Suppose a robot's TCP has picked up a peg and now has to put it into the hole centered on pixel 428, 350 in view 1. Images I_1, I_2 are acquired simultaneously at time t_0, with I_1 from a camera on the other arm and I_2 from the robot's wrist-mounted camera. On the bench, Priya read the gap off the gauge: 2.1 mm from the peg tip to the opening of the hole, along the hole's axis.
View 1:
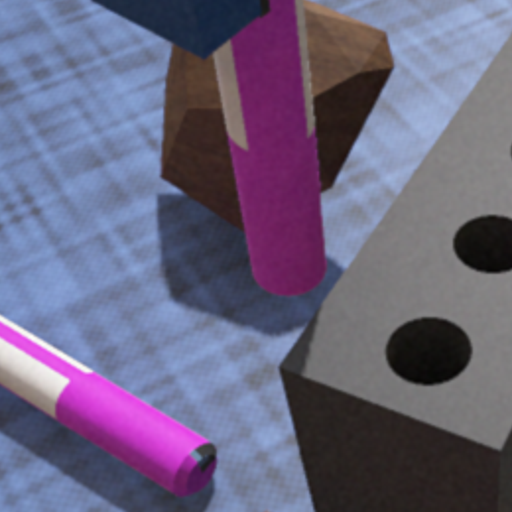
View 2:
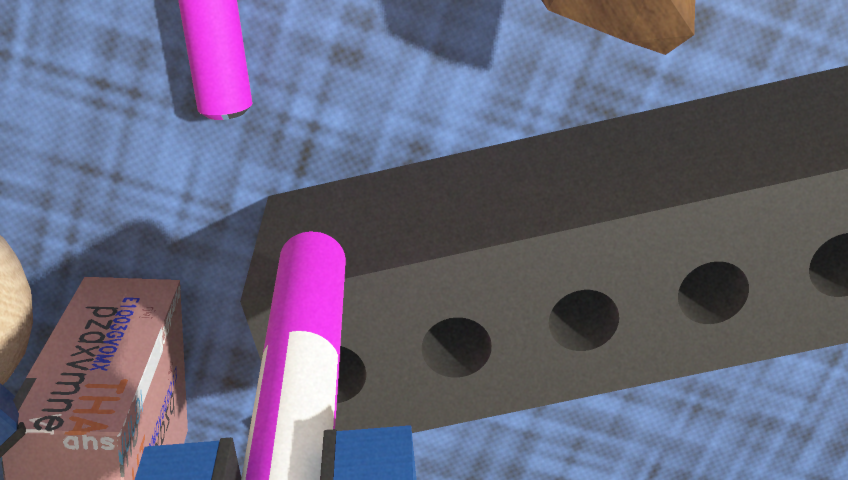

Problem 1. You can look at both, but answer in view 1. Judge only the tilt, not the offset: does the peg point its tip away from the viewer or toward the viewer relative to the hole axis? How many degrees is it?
2.9° away
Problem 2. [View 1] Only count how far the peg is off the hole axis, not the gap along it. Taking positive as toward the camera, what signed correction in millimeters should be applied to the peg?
+21.5 mm
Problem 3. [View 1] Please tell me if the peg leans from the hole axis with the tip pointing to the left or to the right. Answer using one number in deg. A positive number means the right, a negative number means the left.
-2.8
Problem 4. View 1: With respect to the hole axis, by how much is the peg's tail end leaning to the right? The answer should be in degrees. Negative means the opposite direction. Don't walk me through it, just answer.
2.8
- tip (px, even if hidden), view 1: [290, 273]
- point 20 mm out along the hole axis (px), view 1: [424, 279]
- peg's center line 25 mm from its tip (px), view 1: [278, 182]
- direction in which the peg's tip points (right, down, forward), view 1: [-0.08, 0.56, 0.83]
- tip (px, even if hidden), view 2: [313, 255]
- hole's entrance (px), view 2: [331, 374]
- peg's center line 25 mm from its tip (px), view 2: [305, 320]
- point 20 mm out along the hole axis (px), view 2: [326, 425]
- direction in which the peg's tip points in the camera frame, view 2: [-0.04, -0.49, 0.87]
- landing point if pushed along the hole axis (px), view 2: [313, 251]
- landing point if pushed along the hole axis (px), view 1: [292, 280]
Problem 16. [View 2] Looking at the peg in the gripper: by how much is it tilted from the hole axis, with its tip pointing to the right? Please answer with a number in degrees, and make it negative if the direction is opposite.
-0.6
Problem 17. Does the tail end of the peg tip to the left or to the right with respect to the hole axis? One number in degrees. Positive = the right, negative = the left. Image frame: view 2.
0.6
